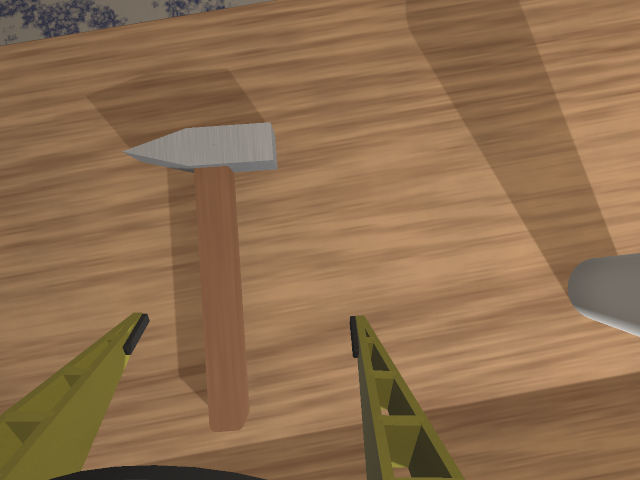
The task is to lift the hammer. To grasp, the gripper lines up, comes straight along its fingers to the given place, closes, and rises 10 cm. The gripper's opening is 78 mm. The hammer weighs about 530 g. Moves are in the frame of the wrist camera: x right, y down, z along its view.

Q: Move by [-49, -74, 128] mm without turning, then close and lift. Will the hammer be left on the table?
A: No.

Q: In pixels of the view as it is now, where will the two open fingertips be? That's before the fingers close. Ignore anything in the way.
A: [167, 181] and [270, 183]

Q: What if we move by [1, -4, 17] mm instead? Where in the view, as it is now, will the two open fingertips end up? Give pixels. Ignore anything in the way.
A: [171, 299] and [349, 301]

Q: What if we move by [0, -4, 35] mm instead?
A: [183, 292] and [343, 294]

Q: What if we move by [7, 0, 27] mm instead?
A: [192, 303] and [359, 306]

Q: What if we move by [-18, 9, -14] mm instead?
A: [77, 352] and [301, 354]
